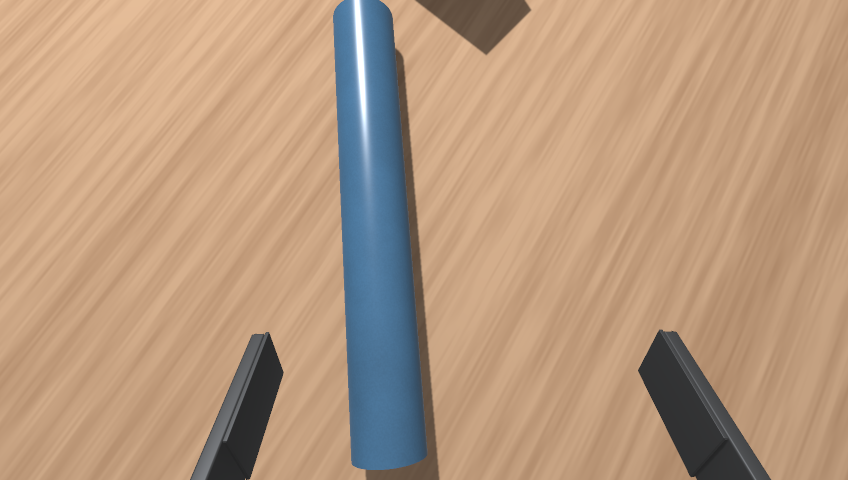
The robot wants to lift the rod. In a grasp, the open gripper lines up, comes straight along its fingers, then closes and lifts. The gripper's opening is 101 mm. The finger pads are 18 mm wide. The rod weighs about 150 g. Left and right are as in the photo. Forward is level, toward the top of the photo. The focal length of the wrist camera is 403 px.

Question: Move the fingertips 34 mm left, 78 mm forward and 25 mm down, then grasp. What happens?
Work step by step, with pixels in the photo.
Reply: Open fingertips: [227, 135] and [495, 133]
Their height above the table: 58 mm
Way in: clear.
Between the pads: nothing. They close 27 mm to the side of it.
Answer: The fingers miss it, and close on air.
